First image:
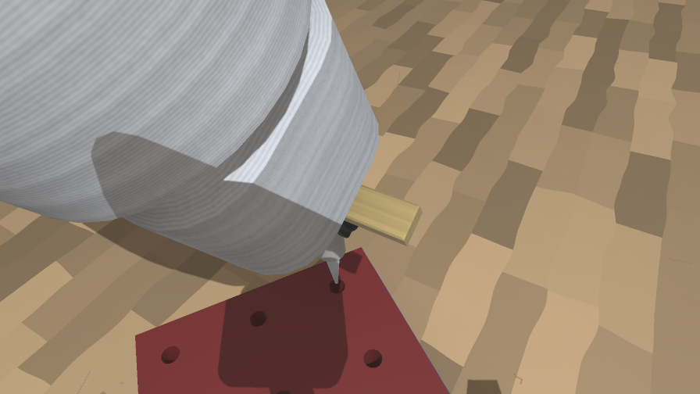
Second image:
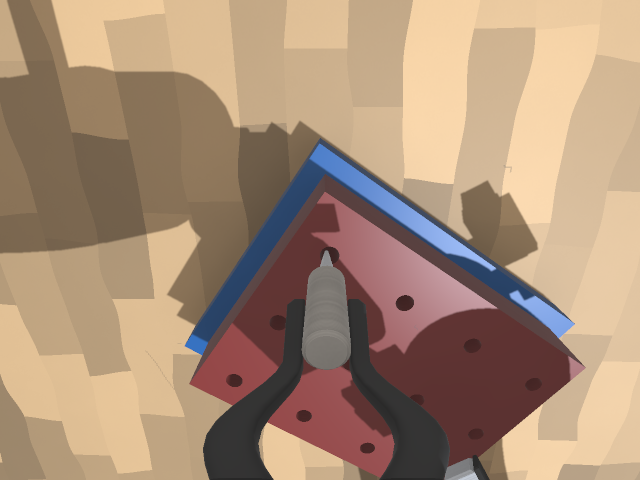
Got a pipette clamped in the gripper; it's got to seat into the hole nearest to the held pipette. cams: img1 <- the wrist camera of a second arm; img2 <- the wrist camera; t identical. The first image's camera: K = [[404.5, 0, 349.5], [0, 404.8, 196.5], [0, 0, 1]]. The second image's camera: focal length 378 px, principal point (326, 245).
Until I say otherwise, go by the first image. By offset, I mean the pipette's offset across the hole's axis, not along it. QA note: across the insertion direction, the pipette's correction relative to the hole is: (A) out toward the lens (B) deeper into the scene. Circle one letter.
A
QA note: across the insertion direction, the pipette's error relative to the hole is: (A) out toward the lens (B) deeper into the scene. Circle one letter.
B
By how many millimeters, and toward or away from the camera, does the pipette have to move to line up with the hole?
2 mm toward the camera.
